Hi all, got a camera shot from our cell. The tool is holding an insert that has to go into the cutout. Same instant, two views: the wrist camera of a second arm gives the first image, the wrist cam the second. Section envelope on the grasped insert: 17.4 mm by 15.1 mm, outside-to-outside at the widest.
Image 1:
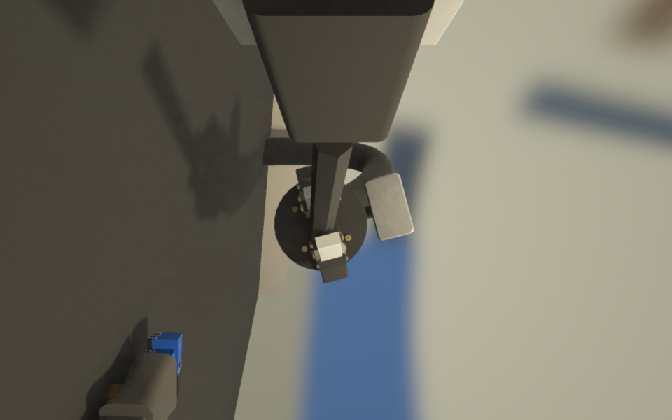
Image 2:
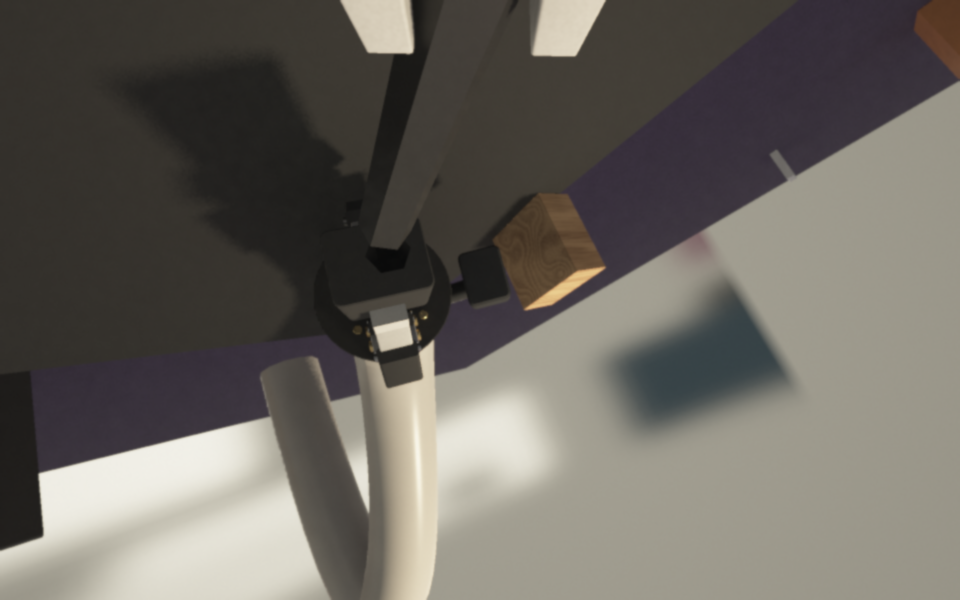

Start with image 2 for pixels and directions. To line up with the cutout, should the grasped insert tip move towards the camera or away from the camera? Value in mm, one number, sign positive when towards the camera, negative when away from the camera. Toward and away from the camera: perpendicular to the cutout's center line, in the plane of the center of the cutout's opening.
0.0

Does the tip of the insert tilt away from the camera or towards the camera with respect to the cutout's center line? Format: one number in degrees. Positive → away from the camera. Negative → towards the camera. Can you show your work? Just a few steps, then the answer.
Tip at [385, 227]
50 mm back along its center line: [418, 128]
If it were straight, that would be at [375, 152]
The difference has a component of 25.9 px away from the camera
At about 4.19 px/mm, that's 25.9 / 4.19 = 6.2 mm
Its back end leans asin(6.2 / 50) = 7° that way, so its tip points towards the camera
So: -7

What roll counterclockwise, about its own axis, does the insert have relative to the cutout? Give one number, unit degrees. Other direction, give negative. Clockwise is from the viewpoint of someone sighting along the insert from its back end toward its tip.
-15
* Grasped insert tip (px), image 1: [332, 140]
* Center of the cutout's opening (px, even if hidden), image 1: [331, 98]
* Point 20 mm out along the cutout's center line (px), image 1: [332, 128]
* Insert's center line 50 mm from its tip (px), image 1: [325, 196]
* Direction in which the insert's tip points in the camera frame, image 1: [0.10, -0.43, -0.90]
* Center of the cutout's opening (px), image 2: [388, 251]
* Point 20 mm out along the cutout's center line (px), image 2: [386, 236]
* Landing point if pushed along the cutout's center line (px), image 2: [388, 251]
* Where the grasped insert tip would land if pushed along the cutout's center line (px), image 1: [331, 98]
